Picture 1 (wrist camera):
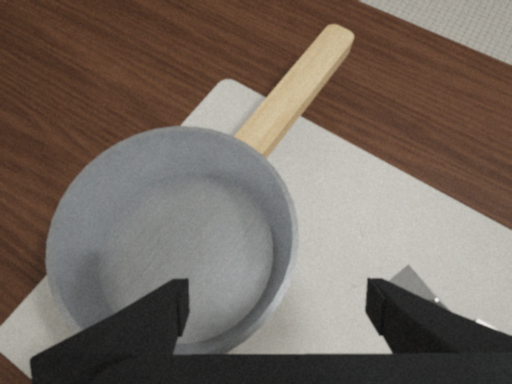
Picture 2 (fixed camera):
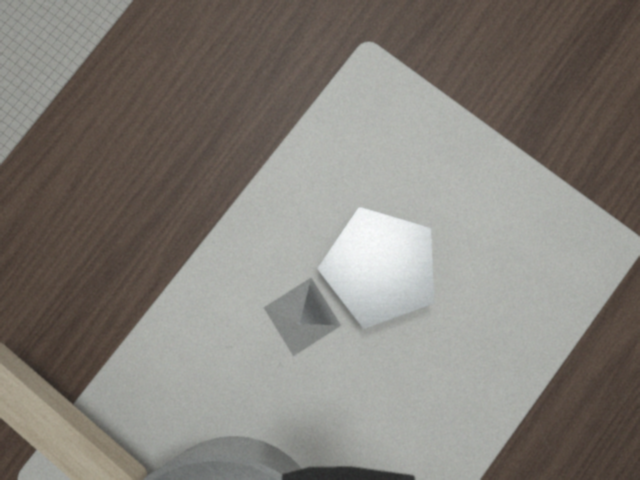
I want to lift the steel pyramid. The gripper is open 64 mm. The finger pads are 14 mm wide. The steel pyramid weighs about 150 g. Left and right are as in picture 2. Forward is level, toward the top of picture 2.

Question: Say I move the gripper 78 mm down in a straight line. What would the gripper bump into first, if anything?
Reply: The pan
